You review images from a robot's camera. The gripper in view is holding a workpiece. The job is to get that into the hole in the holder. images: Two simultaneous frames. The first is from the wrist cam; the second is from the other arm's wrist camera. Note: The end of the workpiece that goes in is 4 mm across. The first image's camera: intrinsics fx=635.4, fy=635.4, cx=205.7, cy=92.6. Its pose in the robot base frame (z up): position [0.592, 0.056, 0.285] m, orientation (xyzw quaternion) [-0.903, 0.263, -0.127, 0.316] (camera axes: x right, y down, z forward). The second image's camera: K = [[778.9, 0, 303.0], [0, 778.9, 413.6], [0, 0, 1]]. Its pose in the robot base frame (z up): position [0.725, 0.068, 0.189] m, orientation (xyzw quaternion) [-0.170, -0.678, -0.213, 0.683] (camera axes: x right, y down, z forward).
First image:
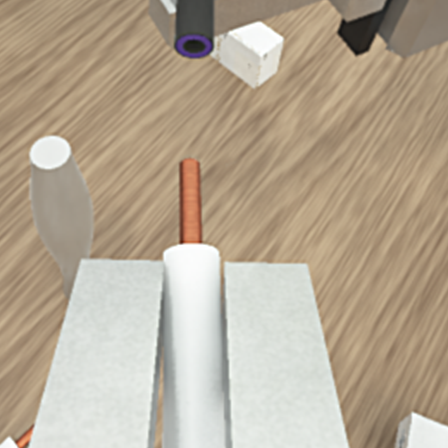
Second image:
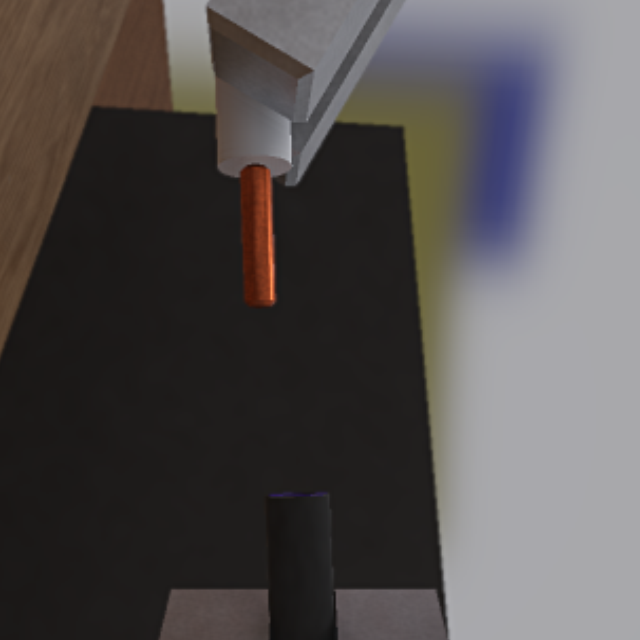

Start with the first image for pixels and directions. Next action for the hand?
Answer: Tilt the workpiece's back end 3° to the left, pivoting on its tip. Move the workpiece 4.0 mm toward the viewer. Then guide it straight in.
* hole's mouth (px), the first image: (194, 46)
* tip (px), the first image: (189, 161)
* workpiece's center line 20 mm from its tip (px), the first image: (191, 266)
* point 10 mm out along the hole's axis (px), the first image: (192, 86)
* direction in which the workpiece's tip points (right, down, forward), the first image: [-0.03, -0.83, 0.56]
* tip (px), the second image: (260, 306)
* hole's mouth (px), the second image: (297, 494)
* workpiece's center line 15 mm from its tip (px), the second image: (255, 190)
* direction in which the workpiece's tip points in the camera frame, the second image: [0.04, 1.00, 0.00]
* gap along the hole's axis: 24.5 mm
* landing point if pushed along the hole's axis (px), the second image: (266, 496)
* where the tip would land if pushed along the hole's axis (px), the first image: (192, 58)
